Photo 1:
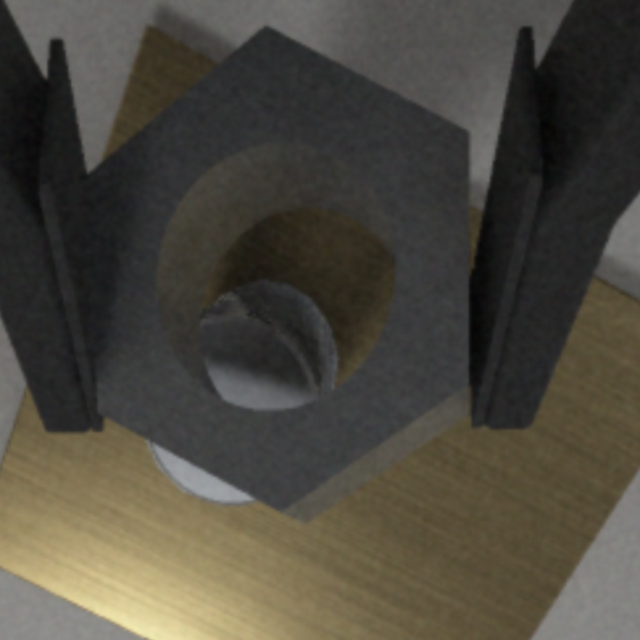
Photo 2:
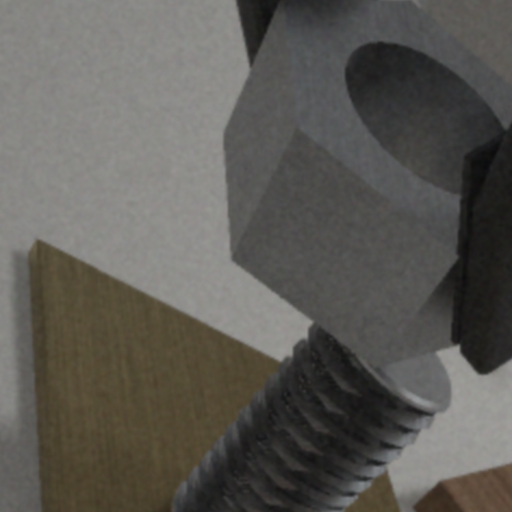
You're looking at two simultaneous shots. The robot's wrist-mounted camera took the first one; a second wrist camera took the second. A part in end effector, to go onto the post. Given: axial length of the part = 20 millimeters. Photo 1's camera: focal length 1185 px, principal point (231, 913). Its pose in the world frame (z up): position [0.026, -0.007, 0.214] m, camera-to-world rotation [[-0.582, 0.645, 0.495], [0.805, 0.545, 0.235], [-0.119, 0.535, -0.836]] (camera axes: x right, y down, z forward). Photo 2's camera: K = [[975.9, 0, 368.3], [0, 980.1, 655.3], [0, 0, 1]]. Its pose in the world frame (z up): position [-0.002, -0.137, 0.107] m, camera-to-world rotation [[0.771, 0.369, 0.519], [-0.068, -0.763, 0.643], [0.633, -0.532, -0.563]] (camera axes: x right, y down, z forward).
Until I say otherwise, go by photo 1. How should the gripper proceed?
Tilt the part's rear end 5 deg right and 17 deg toward the bottom of the picture, pivoting on its leading end. Move the part 9 mm left and 12 mm toward the bottom of the picture. Then push it straight on.
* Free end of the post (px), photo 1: (229, 415)
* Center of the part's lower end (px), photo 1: (301, 324)
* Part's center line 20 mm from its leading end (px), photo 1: (274, 281)
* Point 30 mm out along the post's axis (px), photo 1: (196, 466)
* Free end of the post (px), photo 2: (398, 346)
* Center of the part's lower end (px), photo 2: (357, 241)
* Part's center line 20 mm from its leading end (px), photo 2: (432, 121)
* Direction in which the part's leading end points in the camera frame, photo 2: [-0.47, 0.39, 0.79]
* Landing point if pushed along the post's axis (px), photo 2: (319, 287)
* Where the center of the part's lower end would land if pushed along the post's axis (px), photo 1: (306, 316)
